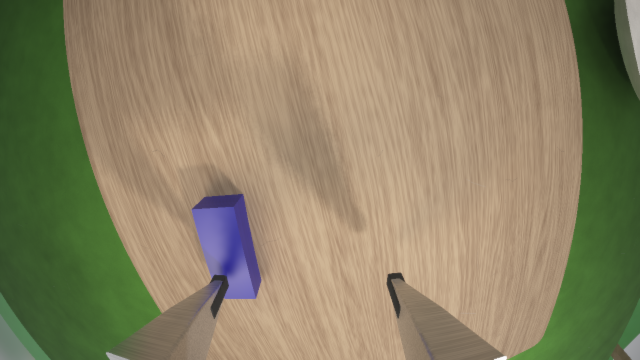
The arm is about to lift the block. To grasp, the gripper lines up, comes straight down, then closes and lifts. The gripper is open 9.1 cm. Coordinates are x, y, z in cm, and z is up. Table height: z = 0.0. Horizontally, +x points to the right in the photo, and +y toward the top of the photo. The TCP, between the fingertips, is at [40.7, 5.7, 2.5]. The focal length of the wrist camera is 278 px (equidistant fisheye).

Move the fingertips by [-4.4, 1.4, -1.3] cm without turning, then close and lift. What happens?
It's held firmly, and lifts cleanly.

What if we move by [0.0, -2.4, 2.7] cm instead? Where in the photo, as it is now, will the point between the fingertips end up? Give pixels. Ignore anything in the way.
[305, 346]

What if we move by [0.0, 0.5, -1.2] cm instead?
[306, 264]

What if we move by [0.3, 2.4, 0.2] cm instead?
[310, 248]

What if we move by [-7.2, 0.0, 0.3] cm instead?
[185, 278]

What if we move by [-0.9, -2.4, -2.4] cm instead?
[294, 288]

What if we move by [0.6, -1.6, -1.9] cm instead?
[316, 284]
